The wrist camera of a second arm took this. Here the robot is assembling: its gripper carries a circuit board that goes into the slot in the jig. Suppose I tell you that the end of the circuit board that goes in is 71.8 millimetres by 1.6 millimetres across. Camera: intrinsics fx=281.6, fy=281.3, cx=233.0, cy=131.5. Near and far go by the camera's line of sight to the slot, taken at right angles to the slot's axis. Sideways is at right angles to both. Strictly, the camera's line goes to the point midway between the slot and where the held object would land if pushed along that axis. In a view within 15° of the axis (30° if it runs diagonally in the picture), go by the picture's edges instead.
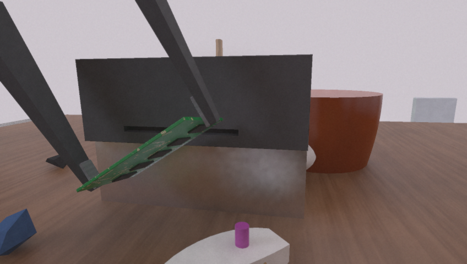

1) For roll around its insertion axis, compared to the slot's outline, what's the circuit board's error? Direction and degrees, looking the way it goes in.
Counterclockwise 32°
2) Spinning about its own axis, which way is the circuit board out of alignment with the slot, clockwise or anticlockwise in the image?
It's out anticlockwise.
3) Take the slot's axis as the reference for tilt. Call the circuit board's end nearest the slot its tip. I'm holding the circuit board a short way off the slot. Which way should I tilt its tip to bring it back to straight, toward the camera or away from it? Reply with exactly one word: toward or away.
away
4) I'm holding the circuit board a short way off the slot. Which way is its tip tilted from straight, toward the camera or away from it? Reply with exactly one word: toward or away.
toward
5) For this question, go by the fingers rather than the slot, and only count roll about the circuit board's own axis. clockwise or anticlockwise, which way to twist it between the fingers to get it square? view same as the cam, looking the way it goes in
clockwise
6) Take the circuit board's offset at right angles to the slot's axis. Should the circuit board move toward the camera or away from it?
toward
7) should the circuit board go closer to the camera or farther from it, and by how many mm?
closer to the camera, 6 mm
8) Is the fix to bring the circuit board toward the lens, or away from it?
Toward the lens, 6 mm.
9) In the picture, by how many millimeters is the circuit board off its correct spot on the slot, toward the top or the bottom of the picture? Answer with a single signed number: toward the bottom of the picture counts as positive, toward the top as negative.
+8 mm
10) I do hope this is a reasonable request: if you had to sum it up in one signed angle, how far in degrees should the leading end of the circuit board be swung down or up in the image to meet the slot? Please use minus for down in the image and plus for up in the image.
+12°
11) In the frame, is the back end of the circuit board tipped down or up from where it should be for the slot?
up
